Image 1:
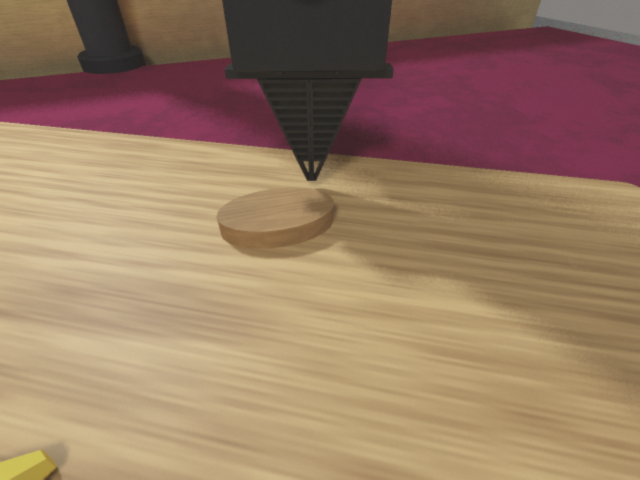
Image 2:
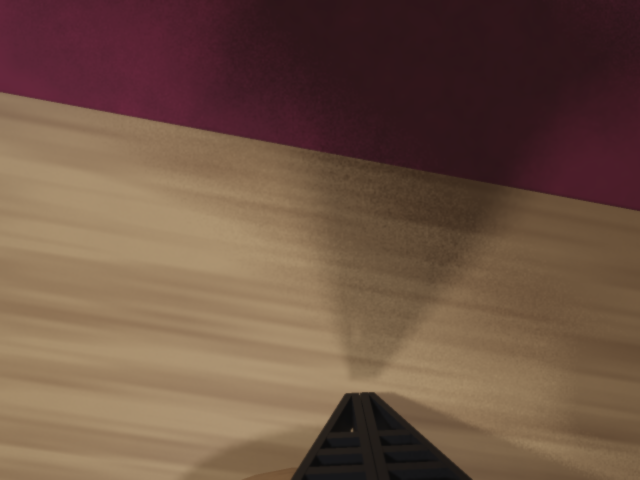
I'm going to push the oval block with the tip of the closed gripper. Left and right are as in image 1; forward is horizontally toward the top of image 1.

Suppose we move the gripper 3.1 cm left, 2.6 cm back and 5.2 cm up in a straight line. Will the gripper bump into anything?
No
